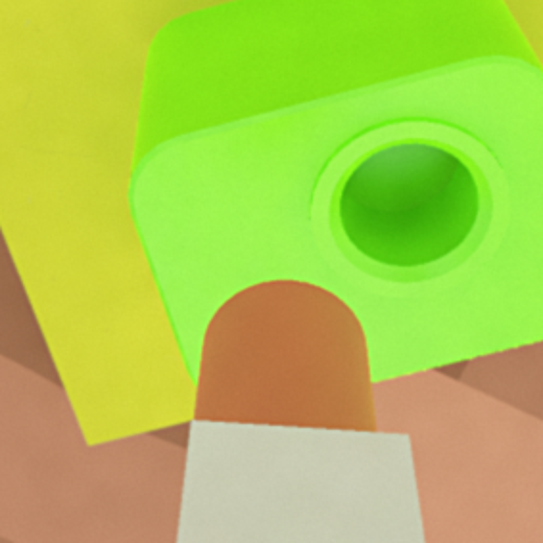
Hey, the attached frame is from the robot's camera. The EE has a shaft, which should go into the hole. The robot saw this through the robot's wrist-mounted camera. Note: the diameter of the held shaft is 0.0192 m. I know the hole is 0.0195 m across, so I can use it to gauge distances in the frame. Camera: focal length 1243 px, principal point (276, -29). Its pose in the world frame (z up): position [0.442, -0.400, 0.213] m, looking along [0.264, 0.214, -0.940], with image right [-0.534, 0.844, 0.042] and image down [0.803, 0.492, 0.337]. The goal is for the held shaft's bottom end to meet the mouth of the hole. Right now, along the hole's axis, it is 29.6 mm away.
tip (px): (284, 353)
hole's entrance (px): (410, 212)
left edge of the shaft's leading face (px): (203, 365)
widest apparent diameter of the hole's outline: 142 px
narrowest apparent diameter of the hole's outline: 122 px
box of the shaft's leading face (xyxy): [202, 279, 367, 425]
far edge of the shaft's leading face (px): (298, 424)
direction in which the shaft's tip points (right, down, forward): [0.01, -0.27, 0.96]
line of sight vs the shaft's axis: 33°
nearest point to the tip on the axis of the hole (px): (447, 345)
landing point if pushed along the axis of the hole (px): (274, 218)
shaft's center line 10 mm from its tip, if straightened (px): (289, 412)
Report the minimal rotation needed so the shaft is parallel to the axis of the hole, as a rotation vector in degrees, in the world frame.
[-5, 2, 0]
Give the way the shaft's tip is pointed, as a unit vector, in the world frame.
[0.03, 0.08, -1.00]
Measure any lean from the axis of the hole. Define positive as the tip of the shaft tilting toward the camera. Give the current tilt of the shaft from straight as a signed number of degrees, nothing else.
-5
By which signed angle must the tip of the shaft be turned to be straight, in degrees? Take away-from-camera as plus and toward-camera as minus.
-5°
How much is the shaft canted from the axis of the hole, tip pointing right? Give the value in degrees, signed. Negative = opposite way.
2
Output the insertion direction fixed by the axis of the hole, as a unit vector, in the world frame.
[0.00, 0.00, -1.00]
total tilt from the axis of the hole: 5°
